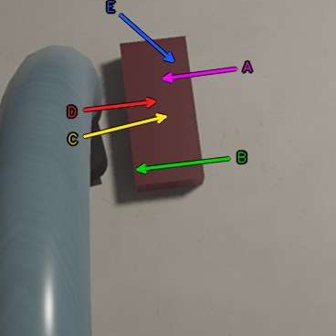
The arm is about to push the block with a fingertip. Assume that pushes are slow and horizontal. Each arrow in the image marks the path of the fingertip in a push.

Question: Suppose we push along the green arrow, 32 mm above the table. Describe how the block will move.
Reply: It slides, and turns clockwise by about 40° (seen from above).
